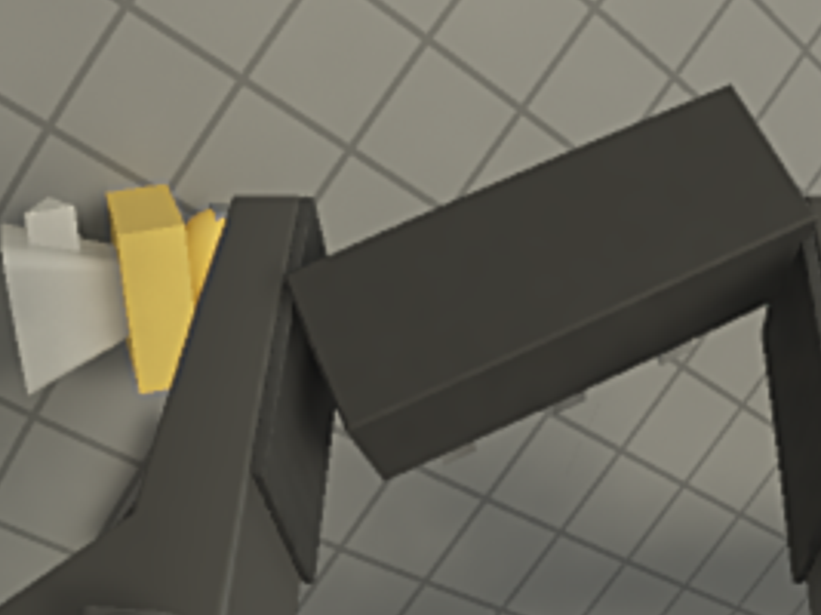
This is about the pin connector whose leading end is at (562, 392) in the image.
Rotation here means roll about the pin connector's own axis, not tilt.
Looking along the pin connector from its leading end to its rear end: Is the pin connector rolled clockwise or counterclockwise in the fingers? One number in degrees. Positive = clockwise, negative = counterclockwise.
+25
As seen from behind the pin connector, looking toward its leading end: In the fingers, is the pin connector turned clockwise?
No
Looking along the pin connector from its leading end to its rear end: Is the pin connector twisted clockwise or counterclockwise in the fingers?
Clockwise
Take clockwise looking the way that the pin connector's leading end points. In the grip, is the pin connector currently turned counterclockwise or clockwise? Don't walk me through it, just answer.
Counterclockwise
